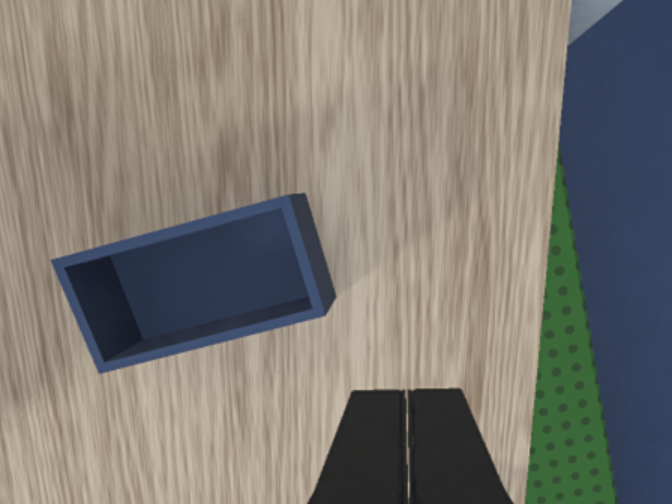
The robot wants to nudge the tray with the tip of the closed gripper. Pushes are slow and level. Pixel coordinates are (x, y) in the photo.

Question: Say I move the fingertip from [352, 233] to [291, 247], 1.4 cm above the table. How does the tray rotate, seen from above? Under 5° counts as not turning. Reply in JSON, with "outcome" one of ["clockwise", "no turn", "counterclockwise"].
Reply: {"outcome": "no turn"}
